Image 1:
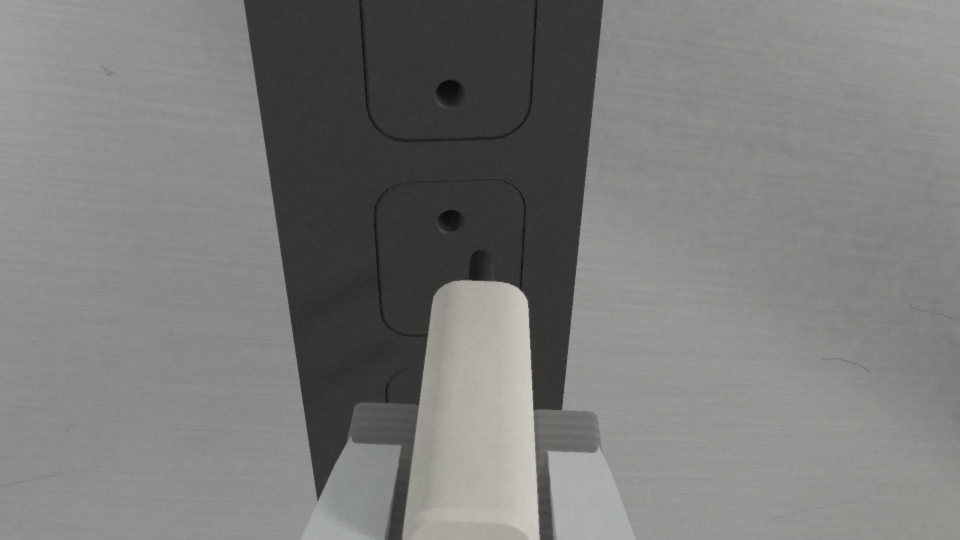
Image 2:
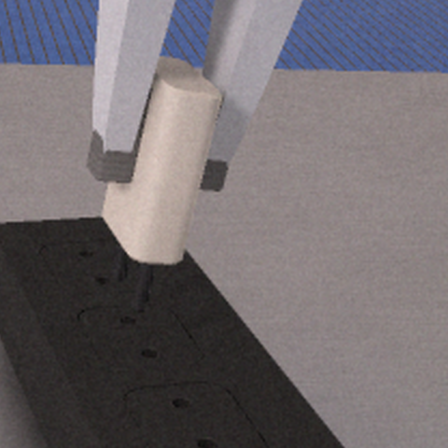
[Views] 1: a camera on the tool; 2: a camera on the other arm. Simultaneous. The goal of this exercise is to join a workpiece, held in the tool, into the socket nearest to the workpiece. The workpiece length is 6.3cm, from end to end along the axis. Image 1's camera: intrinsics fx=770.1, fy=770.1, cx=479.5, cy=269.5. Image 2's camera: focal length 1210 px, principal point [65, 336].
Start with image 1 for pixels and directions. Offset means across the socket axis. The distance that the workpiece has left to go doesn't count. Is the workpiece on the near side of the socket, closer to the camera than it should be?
No

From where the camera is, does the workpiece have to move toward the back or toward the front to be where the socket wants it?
front

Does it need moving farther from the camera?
No.

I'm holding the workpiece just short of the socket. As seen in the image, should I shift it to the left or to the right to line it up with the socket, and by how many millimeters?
To the left, 4.4 mm

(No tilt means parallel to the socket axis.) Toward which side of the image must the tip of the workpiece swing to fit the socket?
Left

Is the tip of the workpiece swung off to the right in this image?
Yes.
